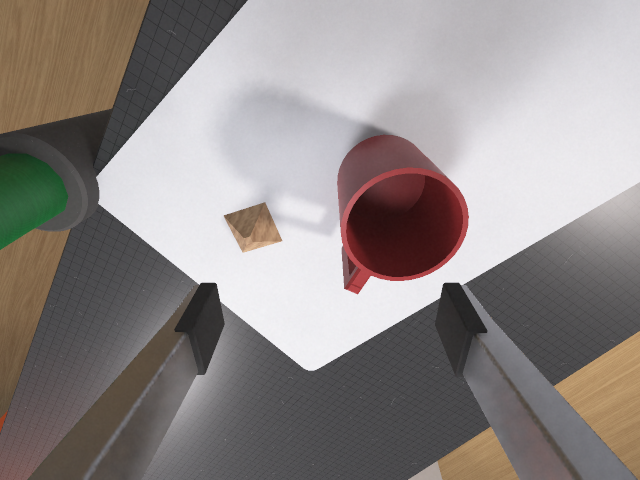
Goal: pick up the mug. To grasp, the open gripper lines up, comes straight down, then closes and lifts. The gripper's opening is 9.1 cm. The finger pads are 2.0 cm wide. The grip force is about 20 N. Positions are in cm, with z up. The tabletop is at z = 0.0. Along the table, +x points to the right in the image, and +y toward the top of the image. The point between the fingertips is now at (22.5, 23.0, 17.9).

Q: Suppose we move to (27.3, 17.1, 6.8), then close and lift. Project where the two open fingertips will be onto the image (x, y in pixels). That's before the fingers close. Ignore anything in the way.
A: (331, 273) and (446, 273)

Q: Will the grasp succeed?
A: Yes

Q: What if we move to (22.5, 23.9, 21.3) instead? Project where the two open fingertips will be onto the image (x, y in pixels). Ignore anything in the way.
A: (186, 352) and (475, 353)

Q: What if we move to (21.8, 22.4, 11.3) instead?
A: (242, 241) and (393, 240)

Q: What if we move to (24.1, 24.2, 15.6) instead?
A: (265, 251) and (463, 251)

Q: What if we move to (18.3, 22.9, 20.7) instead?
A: (79, 357) and (339, 359)
